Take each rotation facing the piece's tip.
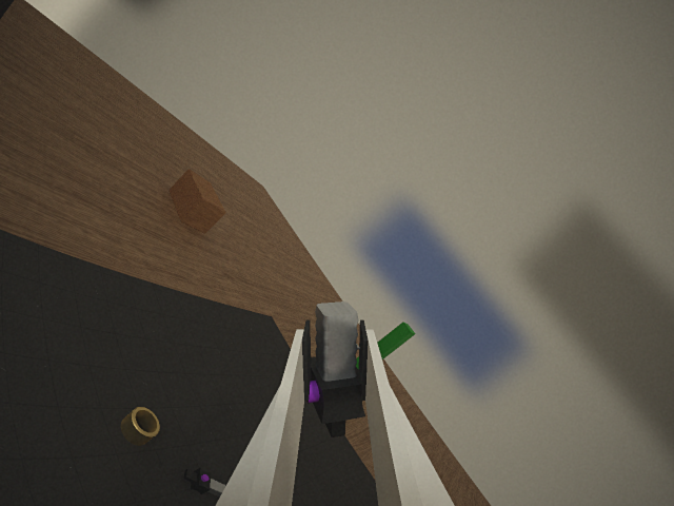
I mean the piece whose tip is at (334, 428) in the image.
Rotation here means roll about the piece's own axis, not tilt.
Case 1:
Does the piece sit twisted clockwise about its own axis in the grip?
Yes
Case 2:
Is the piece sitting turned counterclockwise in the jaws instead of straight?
No
